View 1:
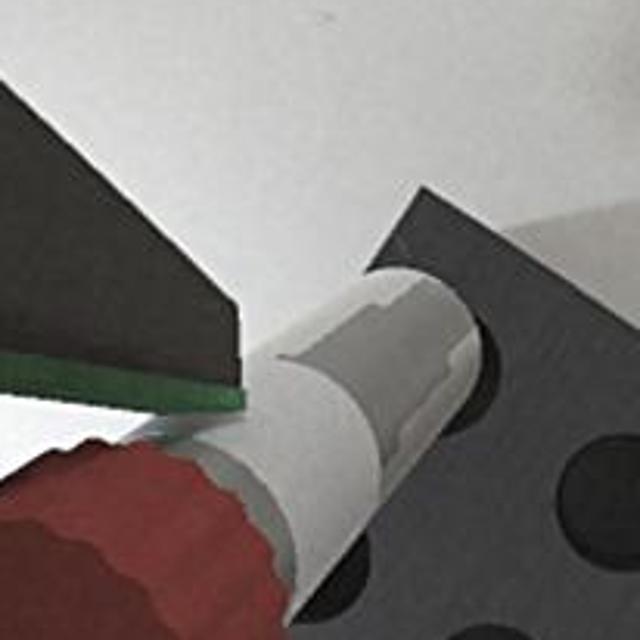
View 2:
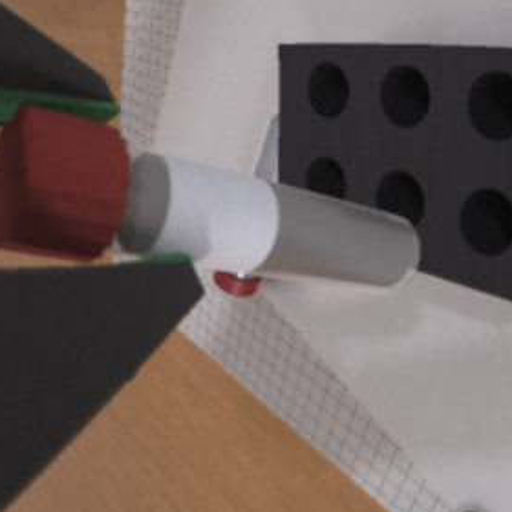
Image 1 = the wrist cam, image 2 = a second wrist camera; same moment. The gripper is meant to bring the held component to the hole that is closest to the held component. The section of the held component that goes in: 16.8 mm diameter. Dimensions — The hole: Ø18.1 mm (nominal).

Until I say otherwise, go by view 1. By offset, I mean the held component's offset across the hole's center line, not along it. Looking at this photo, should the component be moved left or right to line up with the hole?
It should be moved left.
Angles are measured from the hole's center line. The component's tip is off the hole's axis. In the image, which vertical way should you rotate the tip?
Down
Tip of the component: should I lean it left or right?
Left.
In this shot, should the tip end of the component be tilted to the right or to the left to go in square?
It should be tilted to the left.
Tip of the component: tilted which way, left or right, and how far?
6° to the right
